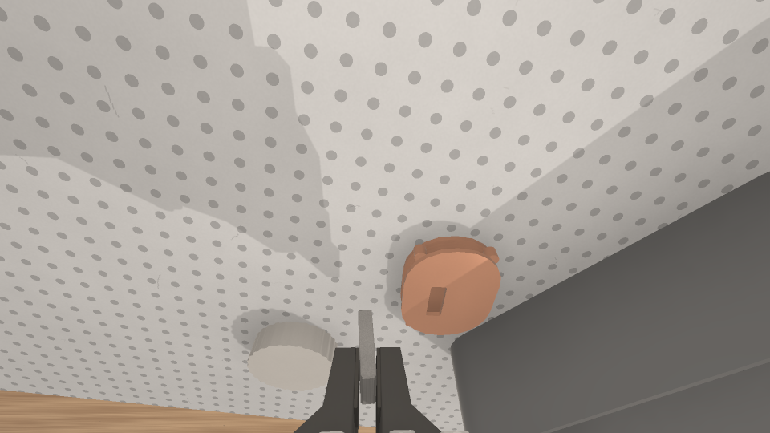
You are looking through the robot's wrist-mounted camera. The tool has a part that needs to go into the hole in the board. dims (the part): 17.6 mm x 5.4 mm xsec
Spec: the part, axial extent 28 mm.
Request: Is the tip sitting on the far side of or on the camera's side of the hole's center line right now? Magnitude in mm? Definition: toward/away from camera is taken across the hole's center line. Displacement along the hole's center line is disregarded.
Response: far side, 0.1 mm

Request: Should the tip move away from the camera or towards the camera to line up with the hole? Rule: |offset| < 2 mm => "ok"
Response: ok

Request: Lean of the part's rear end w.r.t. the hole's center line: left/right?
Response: right

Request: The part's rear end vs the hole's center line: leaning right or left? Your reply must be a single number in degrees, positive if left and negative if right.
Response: -6

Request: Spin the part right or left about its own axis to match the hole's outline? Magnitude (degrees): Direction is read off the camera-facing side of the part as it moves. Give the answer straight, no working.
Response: right, 1°

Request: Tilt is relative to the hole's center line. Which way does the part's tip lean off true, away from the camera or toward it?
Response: Away

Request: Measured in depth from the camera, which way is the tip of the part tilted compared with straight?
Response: Away from the camera
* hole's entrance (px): (436, 302)
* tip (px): (364, 323)
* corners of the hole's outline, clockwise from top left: (431, 286), (447, 287), (440, 315), (425, 315)
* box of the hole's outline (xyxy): [425, 286, 447, 315]
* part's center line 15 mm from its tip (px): (366, 356)
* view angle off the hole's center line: 52°
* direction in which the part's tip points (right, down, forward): [-0.09, -0.54, 0.84]

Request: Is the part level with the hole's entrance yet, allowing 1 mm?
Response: no
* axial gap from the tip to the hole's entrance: 9.0 mm
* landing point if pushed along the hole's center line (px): (365, 305)
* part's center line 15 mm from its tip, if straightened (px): (362, 358)
